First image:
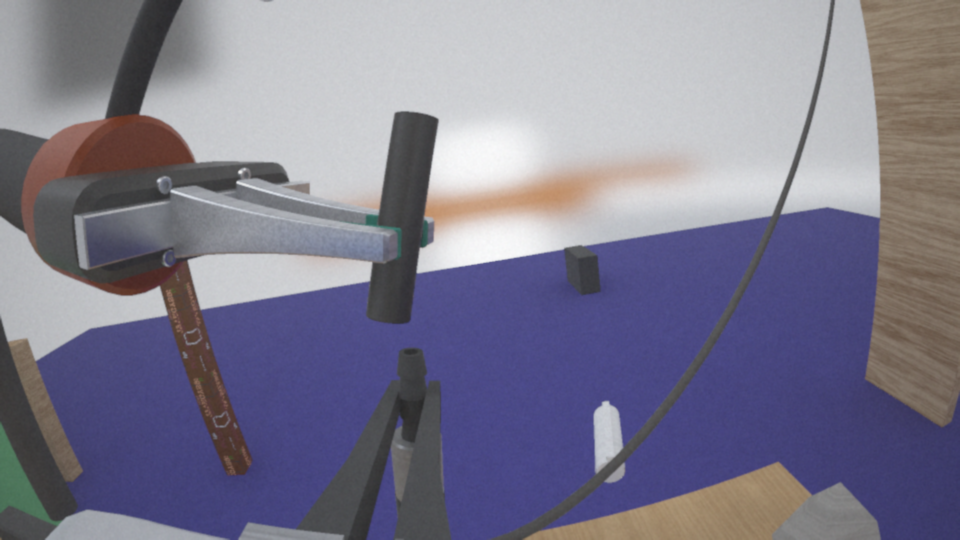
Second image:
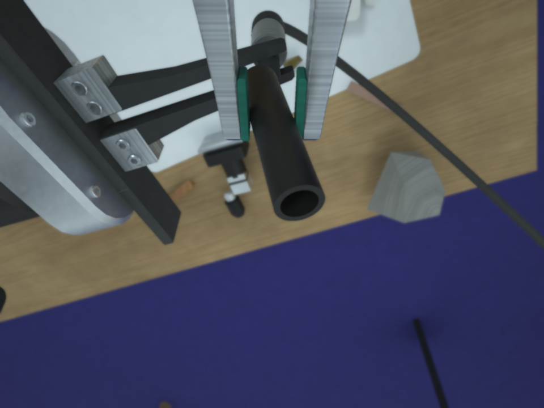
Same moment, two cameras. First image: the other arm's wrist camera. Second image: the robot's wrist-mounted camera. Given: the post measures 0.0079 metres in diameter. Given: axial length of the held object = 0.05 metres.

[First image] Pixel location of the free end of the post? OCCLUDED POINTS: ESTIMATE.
(410, 351)
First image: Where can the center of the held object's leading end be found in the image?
(388, 318)
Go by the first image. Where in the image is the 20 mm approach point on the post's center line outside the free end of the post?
(407, 274)
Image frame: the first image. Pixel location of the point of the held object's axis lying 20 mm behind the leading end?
(398, 237)
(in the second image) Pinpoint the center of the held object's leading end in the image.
(258, 82)
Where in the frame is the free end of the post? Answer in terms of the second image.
(269, 82)
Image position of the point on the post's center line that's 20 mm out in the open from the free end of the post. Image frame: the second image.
(270, 112)
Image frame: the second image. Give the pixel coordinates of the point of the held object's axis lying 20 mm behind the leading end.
(271, 121)
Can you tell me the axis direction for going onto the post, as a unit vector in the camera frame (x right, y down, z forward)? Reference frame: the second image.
[-0.02, -0.69, 0.73]
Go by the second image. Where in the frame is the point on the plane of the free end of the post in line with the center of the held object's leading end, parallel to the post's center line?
(259, 69)
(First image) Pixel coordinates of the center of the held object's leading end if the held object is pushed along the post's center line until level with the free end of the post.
(390, 354)
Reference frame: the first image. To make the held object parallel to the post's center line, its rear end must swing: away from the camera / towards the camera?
towards
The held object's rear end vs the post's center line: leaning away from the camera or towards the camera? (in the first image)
away
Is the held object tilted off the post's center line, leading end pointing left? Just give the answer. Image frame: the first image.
yes
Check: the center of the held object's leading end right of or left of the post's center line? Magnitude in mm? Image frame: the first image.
left, 5.2 mm
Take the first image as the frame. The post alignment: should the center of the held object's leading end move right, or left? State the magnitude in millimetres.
right, 5.2 mm
